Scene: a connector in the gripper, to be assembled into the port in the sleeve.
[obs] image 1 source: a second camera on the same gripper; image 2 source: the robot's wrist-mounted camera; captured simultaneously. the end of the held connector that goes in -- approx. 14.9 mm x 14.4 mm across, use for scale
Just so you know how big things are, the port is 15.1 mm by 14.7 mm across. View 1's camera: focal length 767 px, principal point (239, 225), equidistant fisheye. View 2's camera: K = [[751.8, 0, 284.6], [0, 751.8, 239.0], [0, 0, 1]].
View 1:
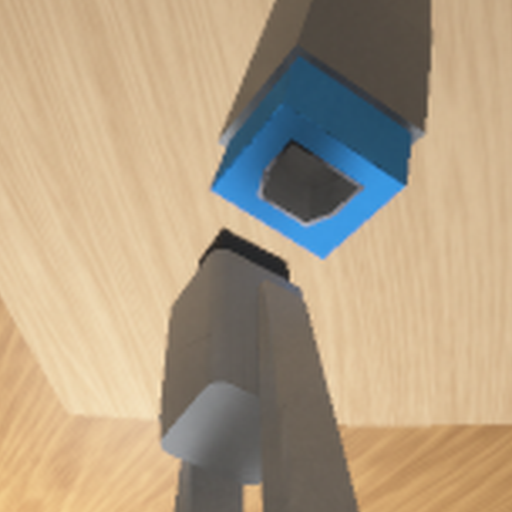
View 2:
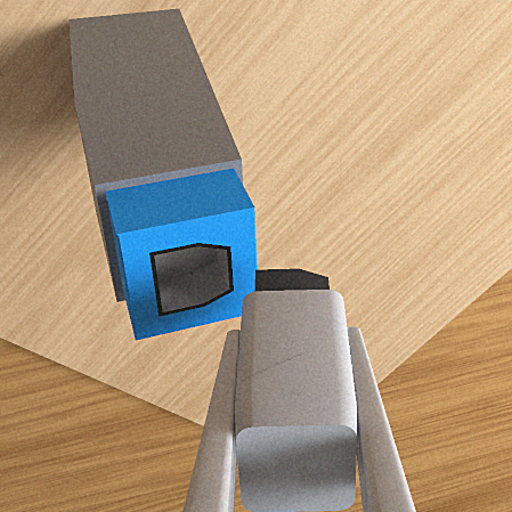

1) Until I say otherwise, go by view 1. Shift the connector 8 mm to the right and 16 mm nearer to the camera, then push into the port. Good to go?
No. Swing the connector's back end 11 degrees to the left and 15 degrees further from the camera, pivoting on its tip. Then make that move, and slide it straight in.
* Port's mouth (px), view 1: (304, 188)
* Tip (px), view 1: (235, 269)
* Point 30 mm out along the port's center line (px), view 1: (272, 305)
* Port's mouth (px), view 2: (193, 277)
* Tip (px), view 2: (292, 298)
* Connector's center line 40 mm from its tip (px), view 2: (296, 448)
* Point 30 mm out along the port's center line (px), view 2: (231, 379)
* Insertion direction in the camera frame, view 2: [-0.32, -0.56, 0.77]
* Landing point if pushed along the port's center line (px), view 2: (276, 267)
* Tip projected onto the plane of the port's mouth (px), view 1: (248, 232)
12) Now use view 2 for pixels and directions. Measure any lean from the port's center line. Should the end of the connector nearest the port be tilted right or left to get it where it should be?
left
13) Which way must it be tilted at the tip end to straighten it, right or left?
left
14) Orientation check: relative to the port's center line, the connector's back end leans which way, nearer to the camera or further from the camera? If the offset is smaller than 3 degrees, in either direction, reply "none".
Nearer
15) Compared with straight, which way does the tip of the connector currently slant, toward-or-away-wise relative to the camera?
Away from the camera
